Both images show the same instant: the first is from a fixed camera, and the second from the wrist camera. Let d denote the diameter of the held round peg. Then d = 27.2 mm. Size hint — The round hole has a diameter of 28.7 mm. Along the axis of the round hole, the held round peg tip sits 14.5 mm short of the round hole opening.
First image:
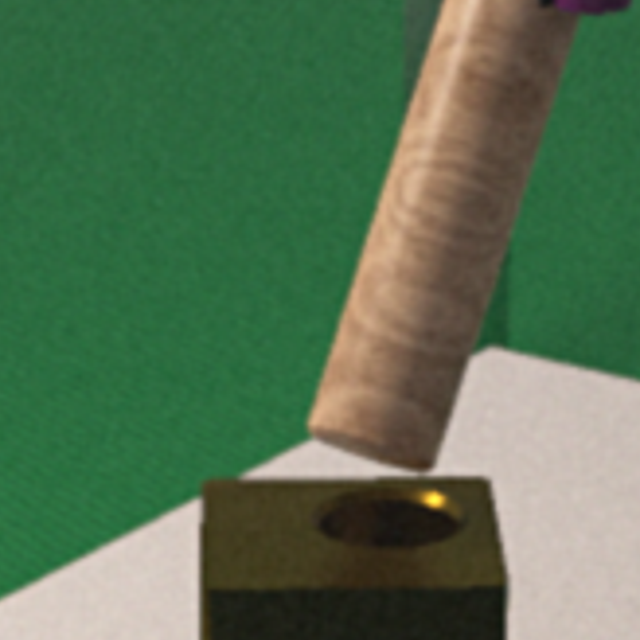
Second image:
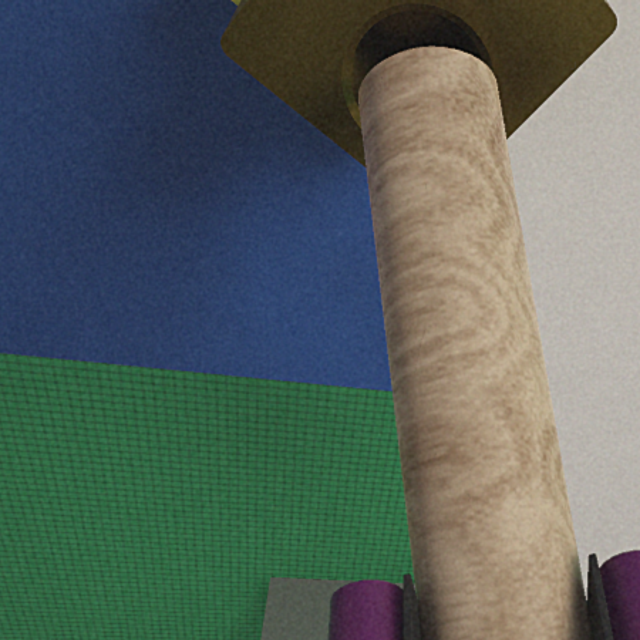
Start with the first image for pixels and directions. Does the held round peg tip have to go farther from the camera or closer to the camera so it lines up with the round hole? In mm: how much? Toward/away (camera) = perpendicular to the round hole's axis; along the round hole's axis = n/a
farther, 1.8 mm

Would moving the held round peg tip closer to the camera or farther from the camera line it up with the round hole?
farther

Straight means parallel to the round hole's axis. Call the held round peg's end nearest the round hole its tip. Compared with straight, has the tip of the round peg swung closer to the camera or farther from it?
closer

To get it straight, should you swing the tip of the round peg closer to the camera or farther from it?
farther

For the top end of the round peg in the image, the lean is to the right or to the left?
right
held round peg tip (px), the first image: (369, 454)
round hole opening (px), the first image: (389, 517)
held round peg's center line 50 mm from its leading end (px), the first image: (445, 219)
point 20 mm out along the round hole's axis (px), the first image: (389, 426)
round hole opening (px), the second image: (419, 85)
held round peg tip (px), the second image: (427, 90)
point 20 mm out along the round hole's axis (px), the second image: (420, 123)
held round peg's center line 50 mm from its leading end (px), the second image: (461, 325)
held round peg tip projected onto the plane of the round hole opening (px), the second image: (426, 64)
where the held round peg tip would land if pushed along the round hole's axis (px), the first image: (368, 521)

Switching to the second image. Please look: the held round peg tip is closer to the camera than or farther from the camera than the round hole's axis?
closer

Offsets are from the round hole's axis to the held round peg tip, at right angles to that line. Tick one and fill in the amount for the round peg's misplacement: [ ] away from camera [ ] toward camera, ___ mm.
Toward camera, 4.2 mm

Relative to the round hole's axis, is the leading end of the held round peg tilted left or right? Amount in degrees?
left, 5 degrees

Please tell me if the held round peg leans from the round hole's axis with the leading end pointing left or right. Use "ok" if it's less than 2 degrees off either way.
left
